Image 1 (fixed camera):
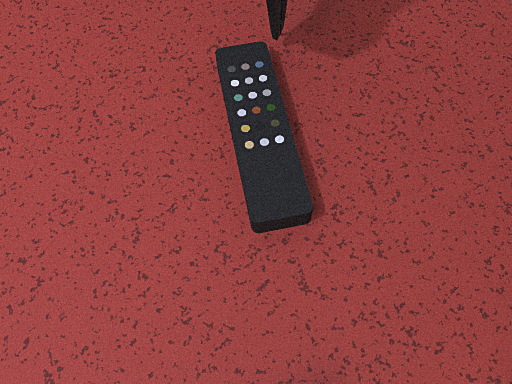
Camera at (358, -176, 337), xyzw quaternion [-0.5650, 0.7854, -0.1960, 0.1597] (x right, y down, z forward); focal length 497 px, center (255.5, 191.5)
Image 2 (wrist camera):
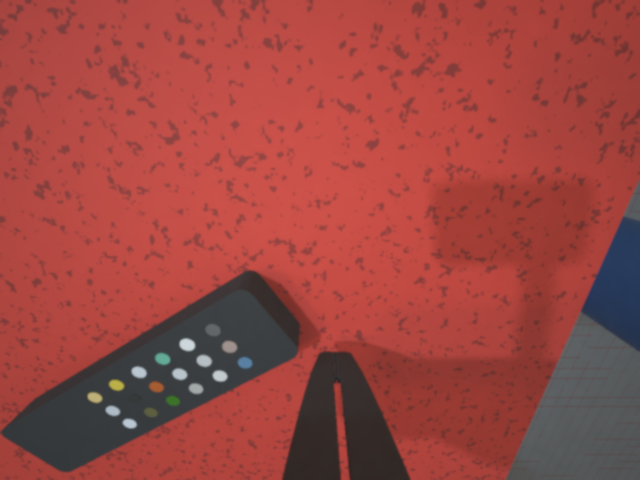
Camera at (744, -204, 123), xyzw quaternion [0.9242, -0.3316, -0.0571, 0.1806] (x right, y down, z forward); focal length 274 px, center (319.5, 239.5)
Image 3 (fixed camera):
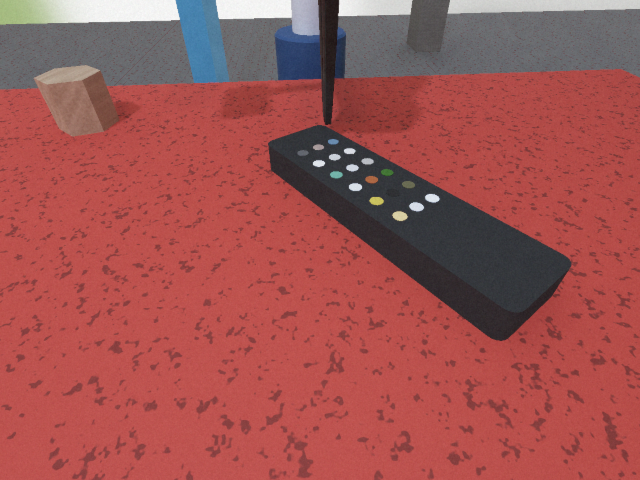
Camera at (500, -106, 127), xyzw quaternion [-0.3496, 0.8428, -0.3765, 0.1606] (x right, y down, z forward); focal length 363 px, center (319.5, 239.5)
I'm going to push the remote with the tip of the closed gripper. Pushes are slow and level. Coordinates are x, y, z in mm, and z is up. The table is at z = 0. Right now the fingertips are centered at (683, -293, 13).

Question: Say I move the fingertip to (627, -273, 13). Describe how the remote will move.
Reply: It slides along with almost no turn.

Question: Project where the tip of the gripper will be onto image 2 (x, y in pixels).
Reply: (230, 383)

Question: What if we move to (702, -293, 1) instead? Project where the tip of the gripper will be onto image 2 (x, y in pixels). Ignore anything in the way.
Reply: (360, 320)

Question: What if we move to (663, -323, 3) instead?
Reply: (338, 387)

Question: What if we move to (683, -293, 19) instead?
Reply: (335, 364)

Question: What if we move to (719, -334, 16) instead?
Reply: (438, 371)

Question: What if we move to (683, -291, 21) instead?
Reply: (332, 363)

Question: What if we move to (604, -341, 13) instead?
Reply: (283, 461)
